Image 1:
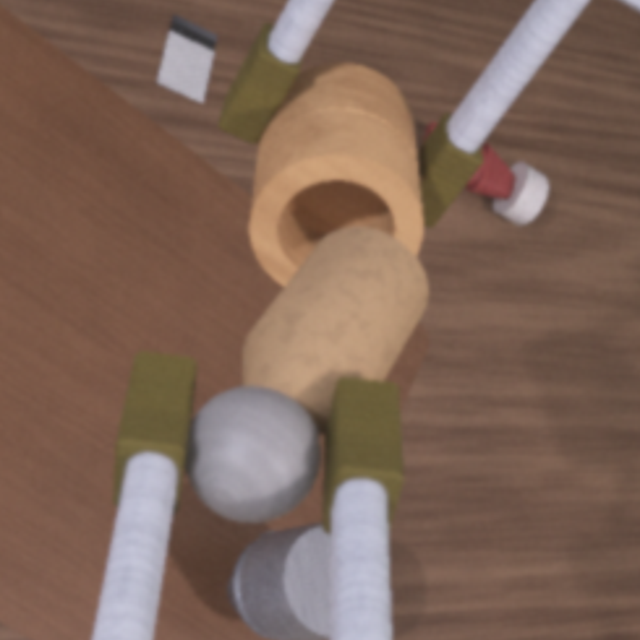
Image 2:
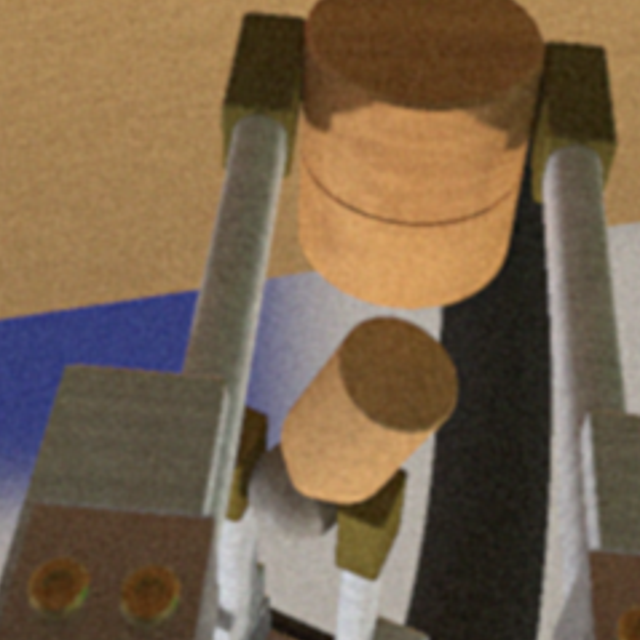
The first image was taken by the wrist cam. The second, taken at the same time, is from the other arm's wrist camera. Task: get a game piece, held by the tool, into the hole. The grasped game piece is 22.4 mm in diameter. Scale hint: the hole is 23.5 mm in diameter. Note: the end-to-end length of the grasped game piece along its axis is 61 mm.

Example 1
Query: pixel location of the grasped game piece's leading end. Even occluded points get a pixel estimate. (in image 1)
(367, 281)
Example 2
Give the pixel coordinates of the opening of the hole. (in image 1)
(335, 231)
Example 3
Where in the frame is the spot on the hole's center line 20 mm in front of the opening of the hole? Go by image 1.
(335, 290)
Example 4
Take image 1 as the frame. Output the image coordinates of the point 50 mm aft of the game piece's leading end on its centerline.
(255, 450)
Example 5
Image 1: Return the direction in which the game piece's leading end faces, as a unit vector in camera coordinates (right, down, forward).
[0.42, -0.58, 0.70]
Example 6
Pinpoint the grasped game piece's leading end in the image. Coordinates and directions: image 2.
(399, 371)
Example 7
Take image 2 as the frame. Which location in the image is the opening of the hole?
(403, 228)
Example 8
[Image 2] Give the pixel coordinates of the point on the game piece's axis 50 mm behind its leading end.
(300, 487)
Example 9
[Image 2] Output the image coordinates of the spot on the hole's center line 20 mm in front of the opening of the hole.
(394, 308)
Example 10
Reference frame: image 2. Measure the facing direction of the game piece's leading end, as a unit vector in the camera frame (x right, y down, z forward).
[0.40, -0.63, -0.66]
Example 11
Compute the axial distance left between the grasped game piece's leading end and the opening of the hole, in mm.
27 mm
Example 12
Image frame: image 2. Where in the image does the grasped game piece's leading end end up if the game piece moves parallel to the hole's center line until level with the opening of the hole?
(413, 267)
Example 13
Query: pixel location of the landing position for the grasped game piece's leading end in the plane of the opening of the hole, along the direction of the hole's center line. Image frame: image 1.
(365, 202)
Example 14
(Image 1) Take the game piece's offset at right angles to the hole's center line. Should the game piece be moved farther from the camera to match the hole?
Yes
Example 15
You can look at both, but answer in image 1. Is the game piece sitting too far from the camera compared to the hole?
No
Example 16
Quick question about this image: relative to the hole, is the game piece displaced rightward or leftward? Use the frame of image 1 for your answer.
It's displaced rightward.
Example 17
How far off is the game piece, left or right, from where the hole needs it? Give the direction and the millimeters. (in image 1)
6 mm right
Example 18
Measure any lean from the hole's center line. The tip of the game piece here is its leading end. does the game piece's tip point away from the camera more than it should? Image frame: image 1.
yes
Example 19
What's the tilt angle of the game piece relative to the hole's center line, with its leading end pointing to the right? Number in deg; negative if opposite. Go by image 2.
20
